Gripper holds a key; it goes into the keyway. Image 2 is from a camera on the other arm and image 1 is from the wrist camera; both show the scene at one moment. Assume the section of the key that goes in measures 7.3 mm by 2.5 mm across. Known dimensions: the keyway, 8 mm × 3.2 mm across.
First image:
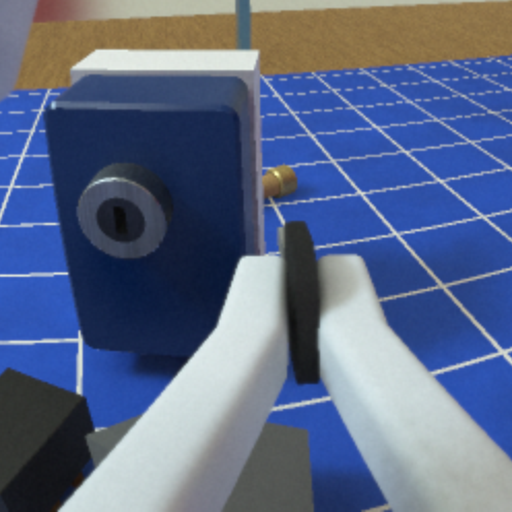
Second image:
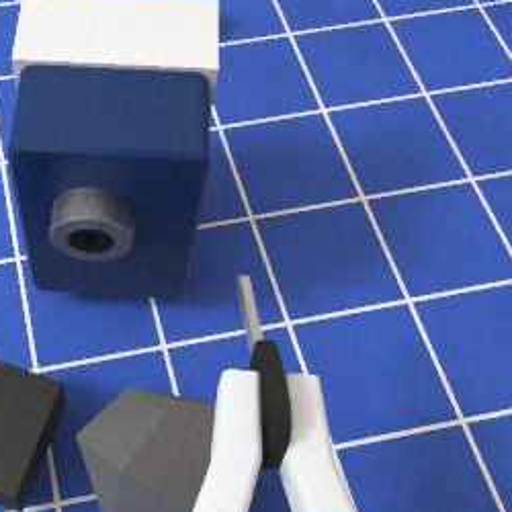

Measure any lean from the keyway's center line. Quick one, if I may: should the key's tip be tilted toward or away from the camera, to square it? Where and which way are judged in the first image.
Toward
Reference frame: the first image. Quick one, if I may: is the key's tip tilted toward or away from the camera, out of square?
Away
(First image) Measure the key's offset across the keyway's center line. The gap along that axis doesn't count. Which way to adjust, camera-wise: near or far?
Far.
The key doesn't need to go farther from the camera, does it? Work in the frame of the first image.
Yes, it does.
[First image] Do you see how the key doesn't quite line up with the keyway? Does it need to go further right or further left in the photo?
It needs to go further left.
